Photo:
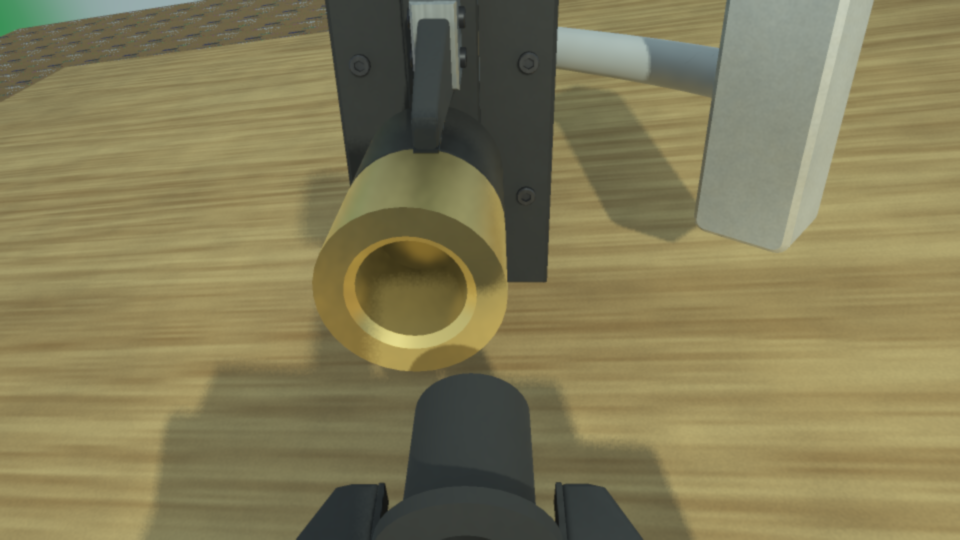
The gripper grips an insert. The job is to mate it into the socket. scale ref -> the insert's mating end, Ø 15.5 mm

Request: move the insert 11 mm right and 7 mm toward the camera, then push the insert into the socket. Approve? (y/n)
No. That move goes the wrong way. Tilt the insert's rear end 2° toward the camera, pivoting on its leading end. Move the insert 11 mm left and 7 mm toward the camera. Then push it straight in.
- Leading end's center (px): (472, 416)
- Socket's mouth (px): (410, 295)
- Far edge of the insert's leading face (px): (466, 454)
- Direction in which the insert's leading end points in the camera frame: [0.01, -0.55, 0.84]
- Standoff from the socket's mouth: 18 mm
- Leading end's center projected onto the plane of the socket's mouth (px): (475, 337)
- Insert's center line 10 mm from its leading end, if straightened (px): (470, 474)
